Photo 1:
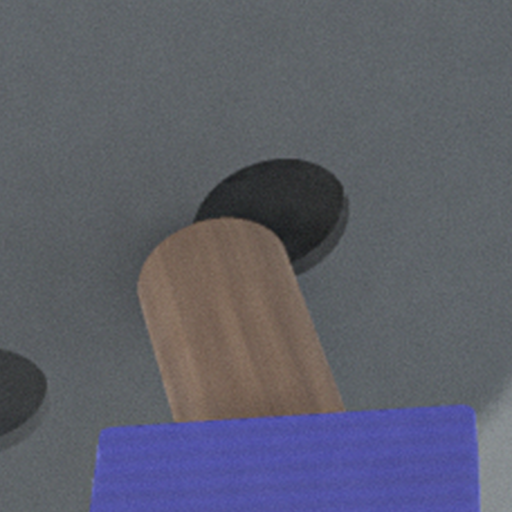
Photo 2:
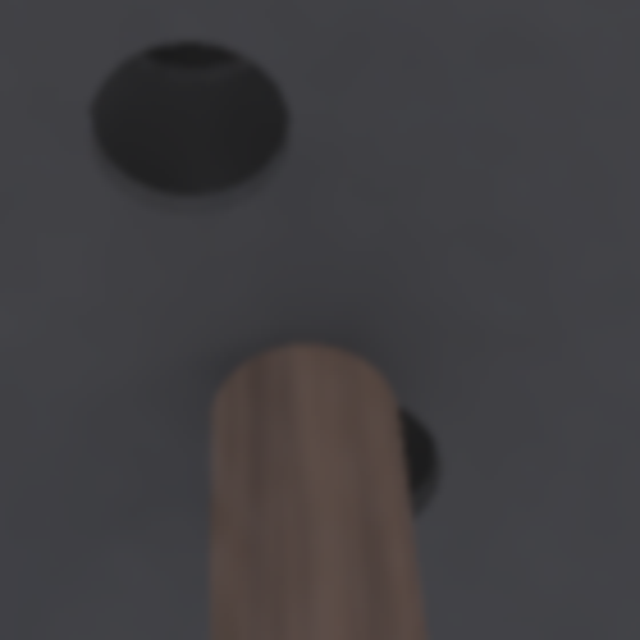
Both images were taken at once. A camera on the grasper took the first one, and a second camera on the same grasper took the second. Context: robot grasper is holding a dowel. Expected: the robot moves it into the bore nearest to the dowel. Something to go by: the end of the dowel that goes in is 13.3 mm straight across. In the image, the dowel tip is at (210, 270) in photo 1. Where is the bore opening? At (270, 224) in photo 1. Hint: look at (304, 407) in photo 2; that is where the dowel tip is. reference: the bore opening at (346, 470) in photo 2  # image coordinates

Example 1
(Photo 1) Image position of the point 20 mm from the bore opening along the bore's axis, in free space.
(331, 385)
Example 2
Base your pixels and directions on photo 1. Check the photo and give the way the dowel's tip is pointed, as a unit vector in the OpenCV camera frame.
[-0.21, -0.73, 0.65]
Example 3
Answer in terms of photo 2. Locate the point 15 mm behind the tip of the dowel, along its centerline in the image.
(316, 606)
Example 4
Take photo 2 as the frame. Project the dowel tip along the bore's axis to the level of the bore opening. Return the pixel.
(304, 405)
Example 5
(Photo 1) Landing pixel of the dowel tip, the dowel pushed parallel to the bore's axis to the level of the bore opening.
(210, 269)
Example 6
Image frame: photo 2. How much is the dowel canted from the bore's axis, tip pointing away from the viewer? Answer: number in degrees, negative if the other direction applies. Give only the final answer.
0
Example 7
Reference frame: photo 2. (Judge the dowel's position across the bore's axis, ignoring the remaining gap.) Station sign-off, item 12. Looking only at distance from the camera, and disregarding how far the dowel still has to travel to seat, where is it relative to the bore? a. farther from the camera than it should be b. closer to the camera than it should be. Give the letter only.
b
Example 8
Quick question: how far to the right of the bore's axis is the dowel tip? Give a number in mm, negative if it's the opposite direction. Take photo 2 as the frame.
-2.7
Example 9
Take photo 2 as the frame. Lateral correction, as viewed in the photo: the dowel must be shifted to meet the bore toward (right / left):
Right
